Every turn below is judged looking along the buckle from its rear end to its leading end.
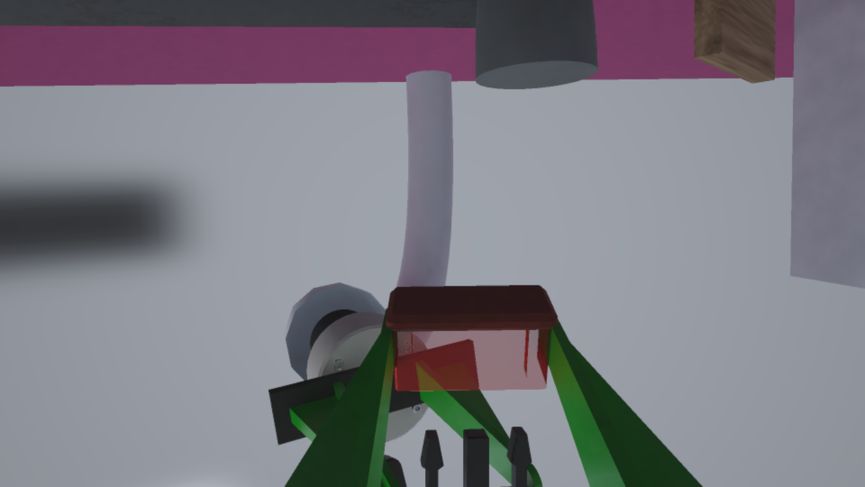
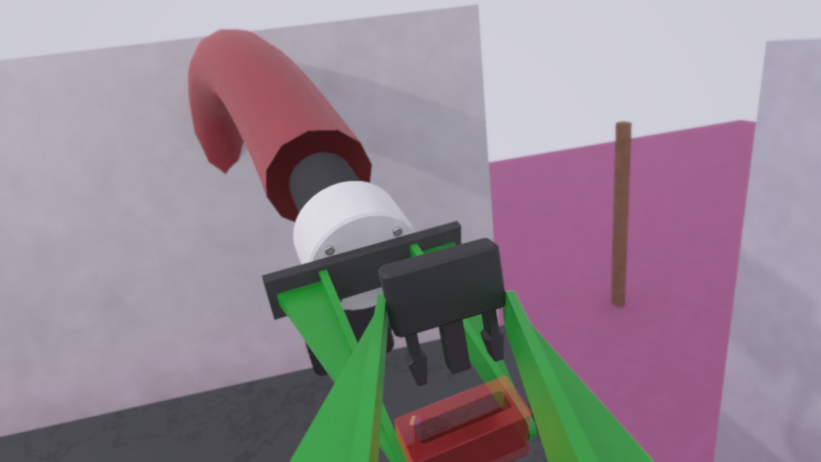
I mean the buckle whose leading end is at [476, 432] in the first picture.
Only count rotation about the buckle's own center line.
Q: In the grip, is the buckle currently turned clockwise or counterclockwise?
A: counterclockwise

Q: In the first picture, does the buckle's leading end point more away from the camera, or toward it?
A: toward

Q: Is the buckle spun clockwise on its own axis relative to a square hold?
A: no

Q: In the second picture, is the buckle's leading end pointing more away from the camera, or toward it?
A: away
